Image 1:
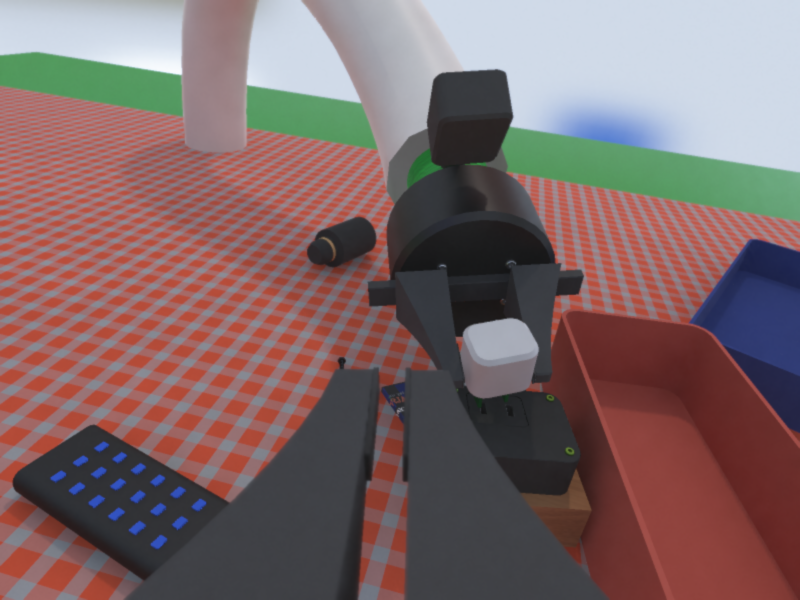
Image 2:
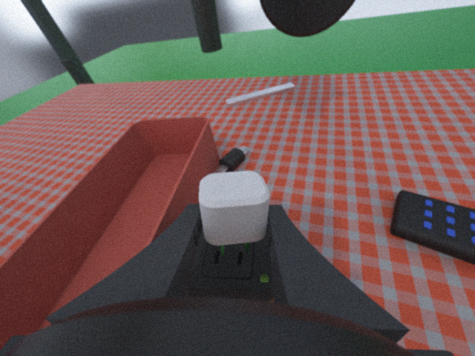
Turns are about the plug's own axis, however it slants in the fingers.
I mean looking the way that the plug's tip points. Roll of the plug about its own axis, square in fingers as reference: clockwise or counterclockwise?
counterclockwise
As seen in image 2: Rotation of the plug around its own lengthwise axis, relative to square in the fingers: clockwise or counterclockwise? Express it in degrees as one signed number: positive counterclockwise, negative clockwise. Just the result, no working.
9
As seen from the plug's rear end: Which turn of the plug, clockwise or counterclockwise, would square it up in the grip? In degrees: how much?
9° clockwise
